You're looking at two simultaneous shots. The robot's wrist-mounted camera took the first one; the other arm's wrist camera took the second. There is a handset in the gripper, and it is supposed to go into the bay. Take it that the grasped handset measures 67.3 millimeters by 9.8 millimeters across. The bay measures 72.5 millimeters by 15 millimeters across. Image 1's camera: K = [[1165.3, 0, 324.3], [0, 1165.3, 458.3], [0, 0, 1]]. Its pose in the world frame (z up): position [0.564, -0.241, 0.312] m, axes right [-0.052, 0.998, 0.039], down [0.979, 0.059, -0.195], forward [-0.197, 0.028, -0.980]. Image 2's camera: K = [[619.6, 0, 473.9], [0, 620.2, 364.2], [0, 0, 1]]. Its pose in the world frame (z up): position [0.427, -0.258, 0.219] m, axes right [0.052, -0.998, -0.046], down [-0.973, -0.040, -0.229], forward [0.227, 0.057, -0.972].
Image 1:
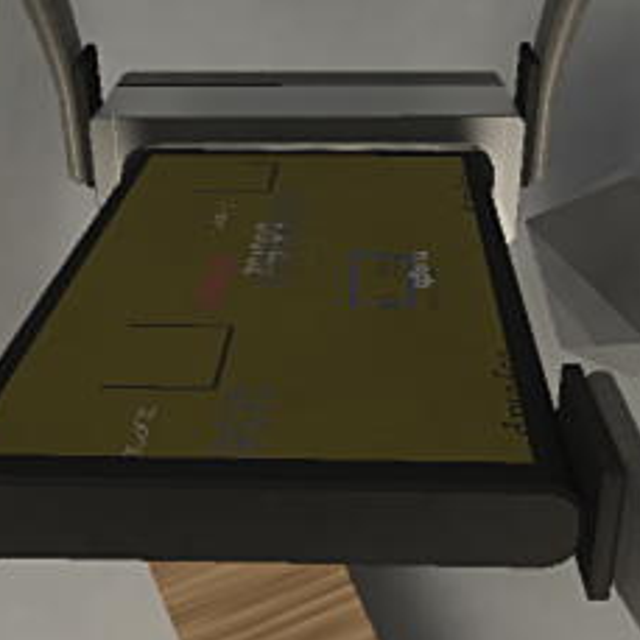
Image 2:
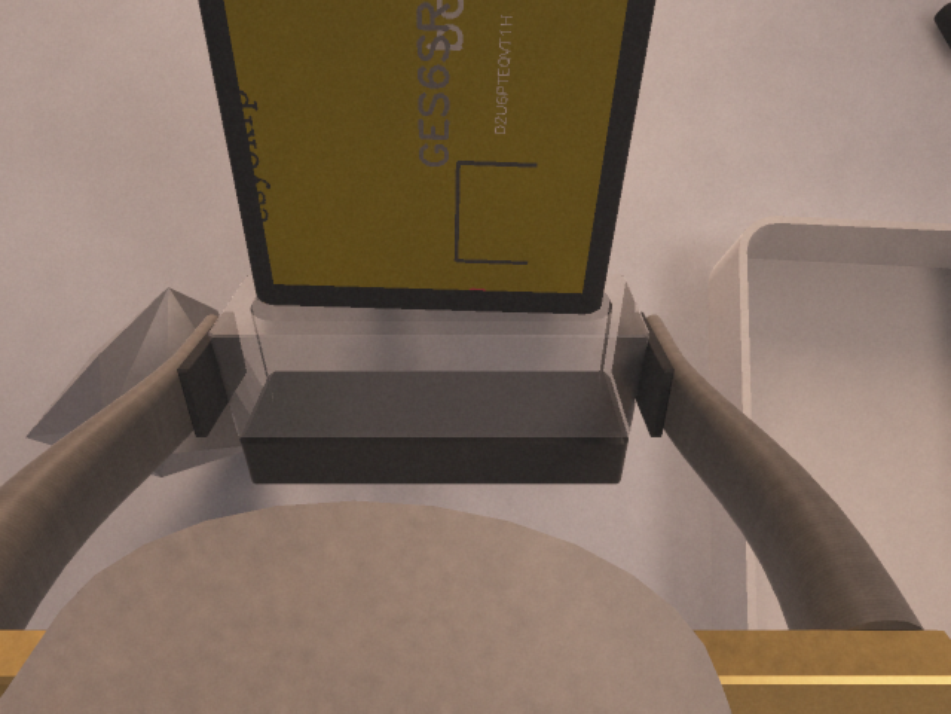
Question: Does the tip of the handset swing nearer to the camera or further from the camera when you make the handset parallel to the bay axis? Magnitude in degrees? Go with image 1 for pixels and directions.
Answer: nearer, 1 degree
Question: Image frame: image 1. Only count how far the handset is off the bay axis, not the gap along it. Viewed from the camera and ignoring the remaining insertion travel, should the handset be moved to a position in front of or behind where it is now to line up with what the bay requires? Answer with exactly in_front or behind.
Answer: behind
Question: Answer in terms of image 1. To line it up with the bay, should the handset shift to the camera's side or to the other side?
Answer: the other side
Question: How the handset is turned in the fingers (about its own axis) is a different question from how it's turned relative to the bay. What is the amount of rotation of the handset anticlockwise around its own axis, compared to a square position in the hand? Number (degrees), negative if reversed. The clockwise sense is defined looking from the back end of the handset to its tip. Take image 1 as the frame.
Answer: 0
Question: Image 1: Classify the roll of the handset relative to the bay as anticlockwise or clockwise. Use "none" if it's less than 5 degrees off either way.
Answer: none
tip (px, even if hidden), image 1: [307, 174]
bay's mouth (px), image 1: [307, 182]
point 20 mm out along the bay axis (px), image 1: [305, 215]
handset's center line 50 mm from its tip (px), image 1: [291, 264]
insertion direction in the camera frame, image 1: [0.01, -0.50, 0.86]
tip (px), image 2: [430, 298]
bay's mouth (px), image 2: [432, 301]
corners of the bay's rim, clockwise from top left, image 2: [264, 284], [604, 284], [617, 321], [242, 321]
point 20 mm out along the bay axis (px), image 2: [427, 206]
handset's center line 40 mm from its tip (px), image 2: [428, 80]
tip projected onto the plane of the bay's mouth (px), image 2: [430, 307]
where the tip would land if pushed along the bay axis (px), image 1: [308, 171]
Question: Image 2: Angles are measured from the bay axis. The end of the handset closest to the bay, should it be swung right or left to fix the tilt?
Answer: It should be swung right.
